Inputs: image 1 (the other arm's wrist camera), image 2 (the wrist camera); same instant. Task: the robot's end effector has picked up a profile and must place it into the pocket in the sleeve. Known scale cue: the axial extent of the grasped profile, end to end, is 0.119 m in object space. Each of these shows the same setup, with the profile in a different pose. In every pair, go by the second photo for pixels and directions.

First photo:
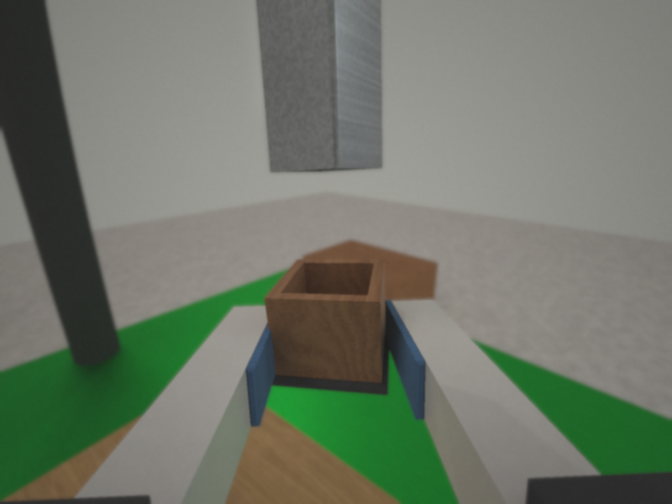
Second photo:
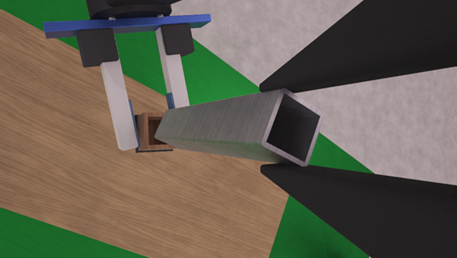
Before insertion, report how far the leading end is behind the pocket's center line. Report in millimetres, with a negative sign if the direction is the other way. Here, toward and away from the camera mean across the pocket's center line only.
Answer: -0.9
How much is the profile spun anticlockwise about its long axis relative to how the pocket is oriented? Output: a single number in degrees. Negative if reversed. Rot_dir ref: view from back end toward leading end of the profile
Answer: -25
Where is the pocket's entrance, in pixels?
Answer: (162, 130)
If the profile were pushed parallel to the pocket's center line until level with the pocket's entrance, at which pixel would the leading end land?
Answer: (162, 133)
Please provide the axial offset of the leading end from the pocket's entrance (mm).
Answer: 26.5

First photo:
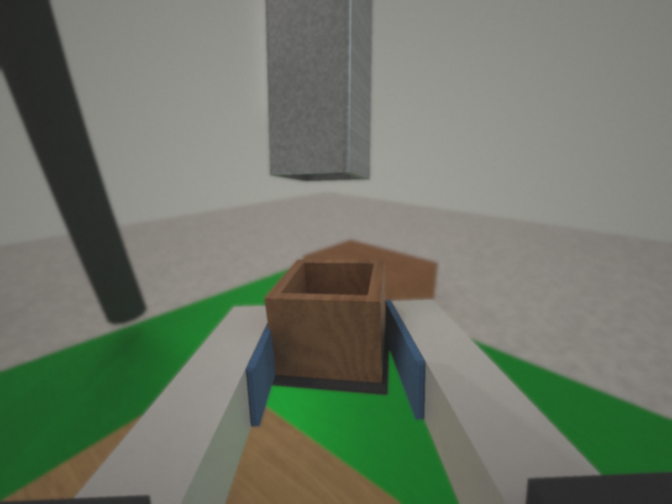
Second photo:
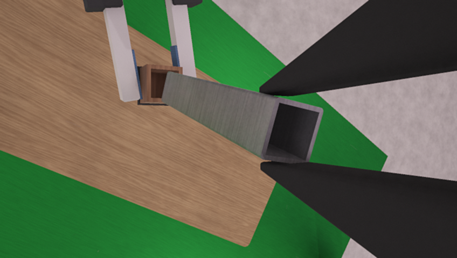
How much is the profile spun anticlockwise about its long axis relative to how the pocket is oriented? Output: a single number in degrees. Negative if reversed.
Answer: -10
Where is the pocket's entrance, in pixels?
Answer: (165, 84)
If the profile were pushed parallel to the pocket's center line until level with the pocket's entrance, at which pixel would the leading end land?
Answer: (167, 92)
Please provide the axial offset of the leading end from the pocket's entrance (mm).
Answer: 24.5

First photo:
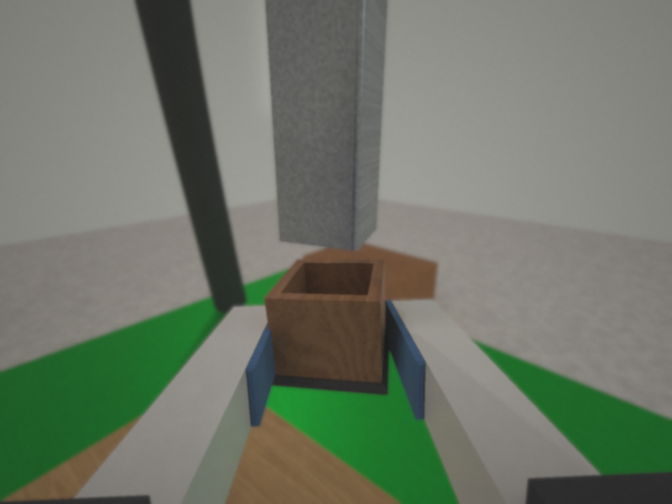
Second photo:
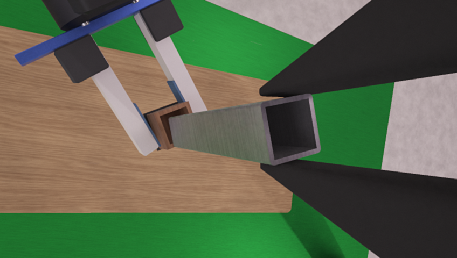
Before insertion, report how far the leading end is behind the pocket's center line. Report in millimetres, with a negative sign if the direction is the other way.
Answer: 1.4
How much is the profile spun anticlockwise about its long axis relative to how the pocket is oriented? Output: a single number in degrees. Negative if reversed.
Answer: -10
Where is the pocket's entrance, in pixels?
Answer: (178, 125)
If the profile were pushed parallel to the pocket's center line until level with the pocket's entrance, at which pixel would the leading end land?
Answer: (180, 129)
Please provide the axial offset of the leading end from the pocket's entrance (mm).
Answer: 10.5

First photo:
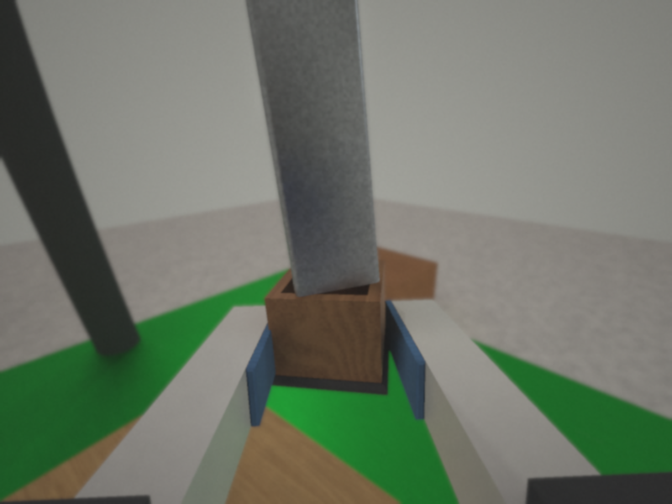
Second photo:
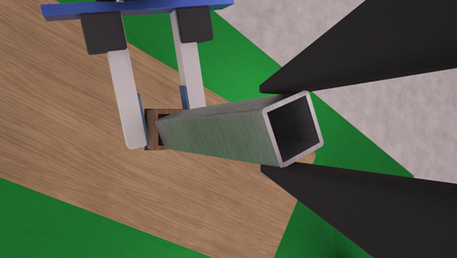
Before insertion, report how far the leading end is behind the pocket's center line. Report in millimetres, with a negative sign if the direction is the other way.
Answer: -0.1
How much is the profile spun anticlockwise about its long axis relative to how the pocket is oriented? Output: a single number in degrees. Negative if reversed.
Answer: 21
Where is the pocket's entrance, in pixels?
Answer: (173, 129)
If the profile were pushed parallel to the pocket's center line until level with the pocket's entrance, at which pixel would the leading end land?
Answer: (173, 129)
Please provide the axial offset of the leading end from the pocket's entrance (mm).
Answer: 0.8

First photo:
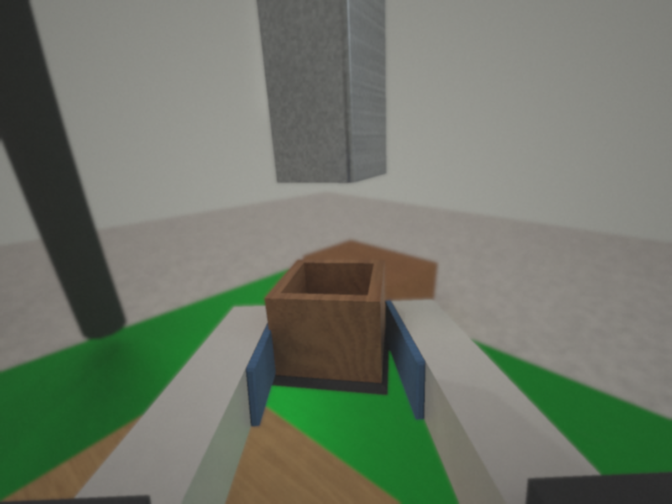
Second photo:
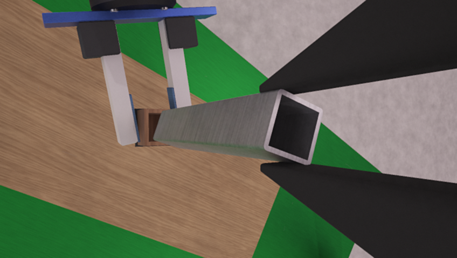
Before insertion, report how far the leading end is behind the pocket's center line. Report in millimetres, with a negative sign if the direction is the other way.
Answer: -1.8
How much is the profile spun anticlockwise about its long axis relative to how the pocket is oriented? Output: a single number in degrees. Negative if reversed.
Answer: -19
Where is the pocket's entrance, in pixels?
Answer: (162, 127)
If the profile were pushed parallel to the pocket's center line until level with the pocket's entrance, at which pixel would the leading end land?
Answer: (160, 129)
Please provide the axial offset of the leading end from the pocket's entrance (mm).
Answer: 24.7

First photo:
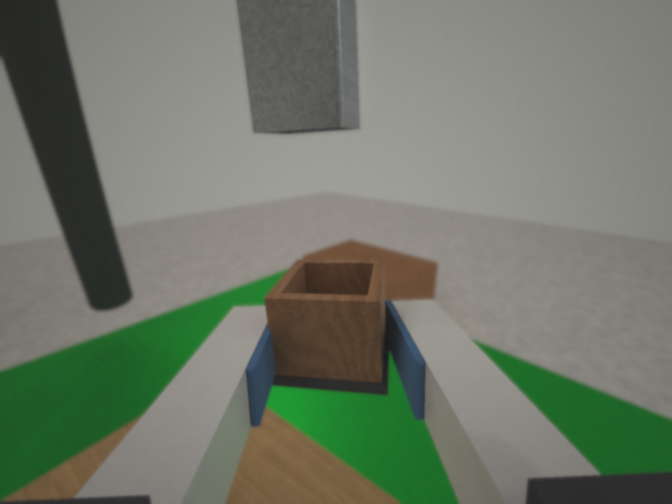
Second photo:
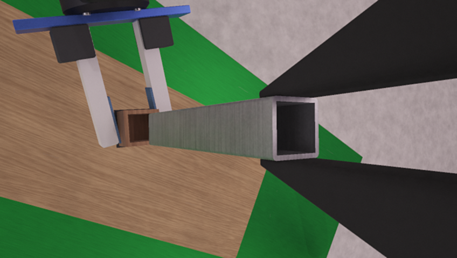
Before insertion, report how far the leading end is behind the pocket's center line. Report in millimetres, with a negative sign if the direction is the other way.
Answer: 3.0
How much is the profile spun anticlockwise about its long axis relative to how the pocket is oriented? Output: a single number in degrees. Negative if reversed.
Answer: -3
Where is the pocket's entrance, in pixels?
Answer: (142, 127)
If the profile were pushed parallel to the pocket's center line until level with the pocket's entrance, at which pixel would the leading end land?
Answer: (147, 129)
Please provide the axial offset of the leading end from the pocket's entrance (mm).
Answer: 35.5
